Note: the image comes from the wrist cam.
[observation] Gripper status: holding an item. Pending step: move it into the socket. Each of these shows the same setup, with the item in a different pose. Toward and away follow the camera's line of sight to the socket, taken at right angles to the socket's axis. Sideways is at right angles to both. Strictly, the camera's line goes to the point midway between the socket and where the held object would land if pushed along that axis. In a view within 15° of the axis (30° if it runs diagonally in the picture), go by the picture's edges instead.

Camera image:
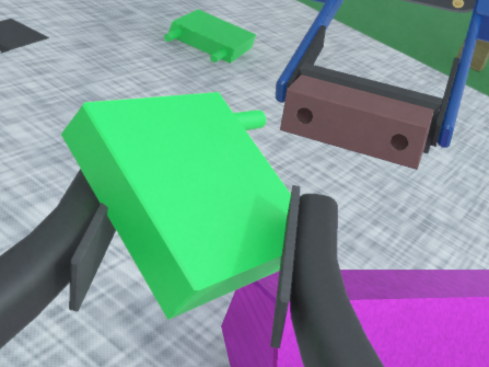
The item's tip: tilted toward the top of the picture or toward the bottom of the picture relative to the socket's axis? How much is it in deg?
down, 12°
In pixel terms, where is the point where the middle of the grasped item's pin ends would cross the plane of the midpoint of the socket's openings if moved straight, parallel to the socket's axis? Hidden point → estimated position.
(335, 108)

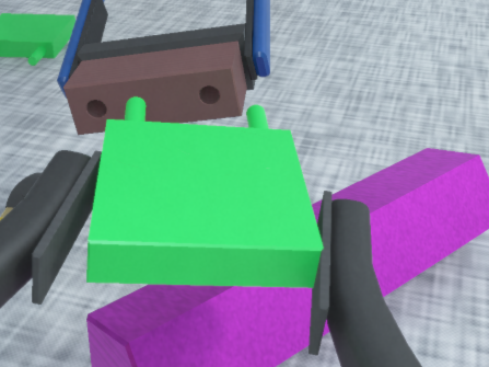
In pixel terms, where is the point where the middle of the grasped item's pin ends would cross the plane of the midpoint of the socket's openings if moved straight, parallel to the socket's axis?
(198, 102)

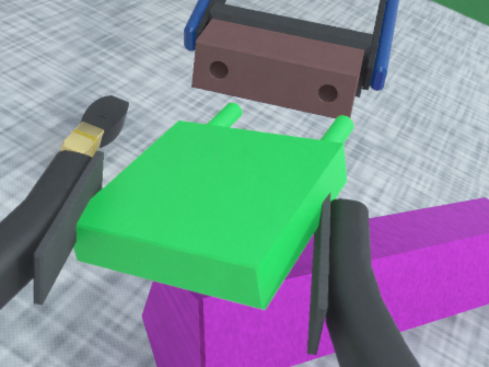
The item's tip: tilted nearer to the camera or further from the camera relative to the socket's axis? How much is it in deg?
nearer, 7°
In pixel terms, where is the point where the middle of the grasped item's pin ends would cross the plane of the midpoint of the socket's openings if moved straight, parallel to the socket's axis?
(298, 88)

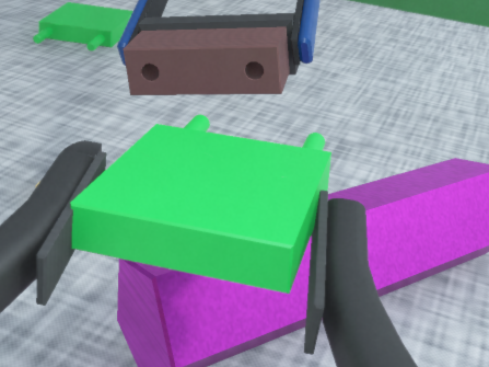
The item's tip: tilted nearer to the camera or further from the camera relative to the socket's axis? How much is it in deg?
further, 2°
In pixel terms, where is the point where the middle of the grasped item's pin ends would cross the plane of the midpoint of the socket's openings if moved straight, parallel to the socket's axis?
(269, 100)
